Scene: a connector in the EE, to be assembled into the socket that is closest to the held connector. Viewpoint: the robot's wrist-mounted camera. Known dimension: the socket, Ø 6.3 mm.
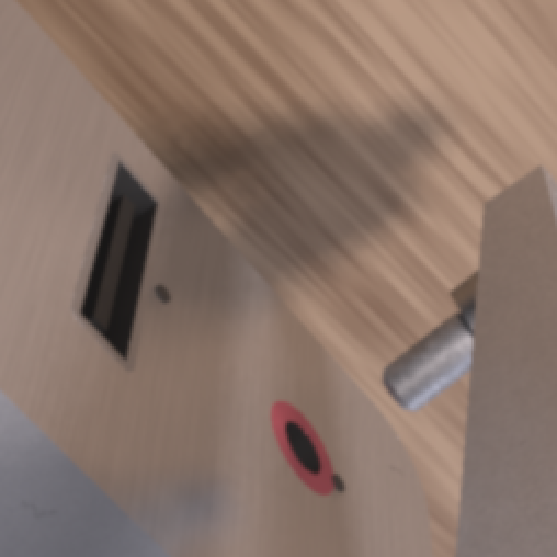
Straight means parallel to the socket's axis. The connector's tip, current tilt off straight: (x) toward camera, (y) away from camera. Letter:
x

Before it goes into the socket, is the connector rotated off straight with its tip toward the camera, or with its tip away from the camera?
It's rotated with its tip toward the camera.

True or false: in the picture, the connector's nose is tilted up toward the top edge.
False
